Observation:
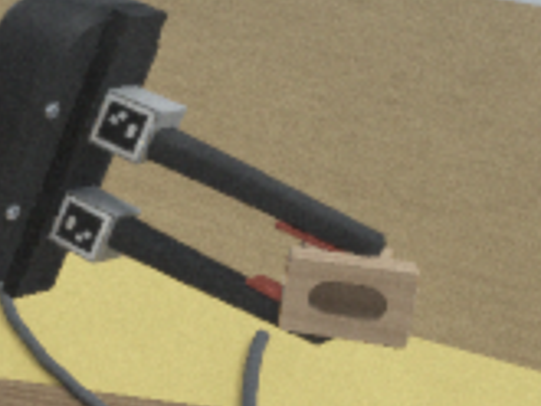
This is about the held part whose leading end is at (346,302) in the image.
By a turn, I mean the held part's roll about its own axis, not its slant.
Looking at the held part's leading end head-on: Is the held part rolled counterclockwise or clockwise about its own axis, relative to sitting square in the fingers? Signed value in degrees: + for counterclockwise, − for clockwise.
14.5
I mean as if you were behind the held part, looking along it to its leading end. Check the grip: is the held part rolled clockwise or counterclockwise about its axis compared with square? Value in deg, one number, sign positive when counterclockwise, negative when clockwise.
-14.5
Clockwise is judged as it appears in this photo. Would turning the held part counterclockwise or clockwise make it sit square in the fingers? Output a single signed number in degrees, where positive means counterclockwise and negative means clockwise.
-14.5
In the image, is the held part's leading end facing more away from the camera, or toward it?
toward
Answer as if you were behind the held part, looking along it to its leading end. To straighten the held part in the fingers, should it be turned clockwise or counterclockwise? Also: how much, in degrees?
counterclockwise, 14.5°
